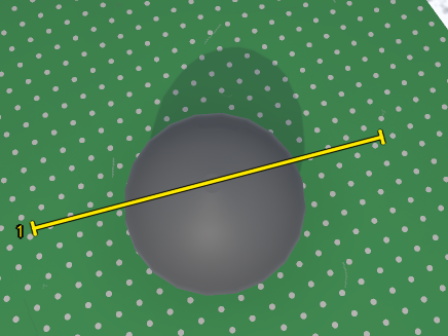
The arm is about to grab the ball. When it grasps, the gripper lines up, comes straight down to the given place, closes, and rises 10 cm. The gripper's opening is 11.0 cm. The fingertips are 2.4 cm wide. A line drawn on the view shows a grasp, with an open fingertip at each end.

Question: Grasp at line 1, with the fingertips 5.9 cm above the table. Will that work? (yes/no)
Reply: no
